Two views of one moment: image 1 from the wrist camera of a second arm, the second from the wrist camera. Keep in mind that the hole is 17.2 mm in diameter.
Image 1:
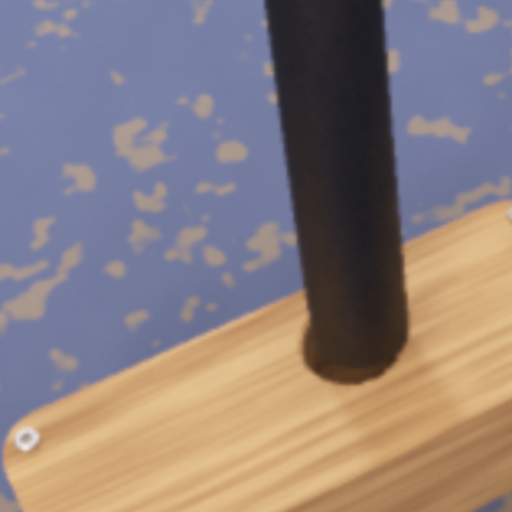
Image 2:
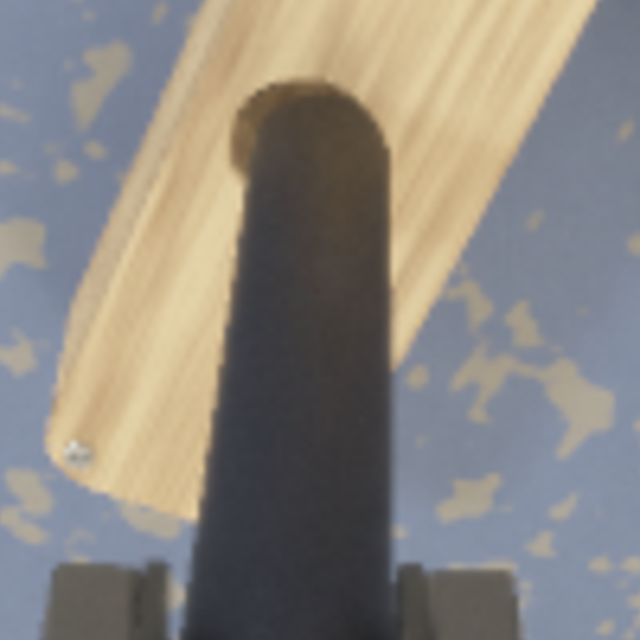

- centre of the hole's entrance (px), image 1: x=351, y=341
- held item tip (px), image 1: x=360, y=330
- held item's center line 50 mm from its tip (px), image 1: x=333, y=99
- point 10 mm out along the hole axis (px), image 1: x=344, y=304
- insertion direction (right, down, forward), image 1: [-0.01, 0.72, 0.70]
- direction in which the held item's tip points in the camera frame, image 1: [-0.02, 0.77, 0.63]
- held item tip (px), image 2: x=320, y=157
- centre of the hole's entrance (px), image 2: x=301, y=145
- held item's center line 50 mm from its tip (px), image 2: x=304, y=389
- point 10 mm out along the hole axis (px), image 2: x=301, y=188
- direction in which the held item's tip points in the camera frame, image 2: [0.06, -0.29, 0.95]
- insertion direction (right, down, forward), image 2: [0.02, -0.36, 0.93]
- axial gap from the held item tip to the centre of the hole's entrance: 4 mm
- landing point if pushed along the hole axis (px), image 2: x=319, y=141
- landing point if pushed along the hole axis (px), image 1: x=362, y=345
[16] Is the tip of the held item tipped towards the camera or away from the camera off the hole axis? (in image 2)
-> away
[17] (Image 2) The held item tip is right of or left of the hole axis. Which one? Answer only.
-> right
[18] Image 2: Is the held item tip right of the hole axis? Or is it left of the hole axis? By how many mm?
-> right, 2 mm
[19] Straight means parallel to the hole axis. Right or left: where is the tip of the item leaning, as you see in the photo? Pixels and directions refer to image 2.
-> right
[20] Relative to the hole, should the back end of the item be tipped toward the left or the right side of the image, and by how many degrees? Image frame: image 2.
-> Toward the right side, 2 degrees
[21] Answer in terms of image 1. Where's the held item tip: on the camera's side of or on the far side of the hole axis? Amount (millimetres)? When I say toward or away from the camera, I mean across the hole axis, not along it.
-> camera's side, 1 mm
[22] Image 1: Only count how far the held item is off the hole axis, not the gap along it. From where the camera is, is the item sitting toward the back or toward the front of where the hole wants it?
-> front
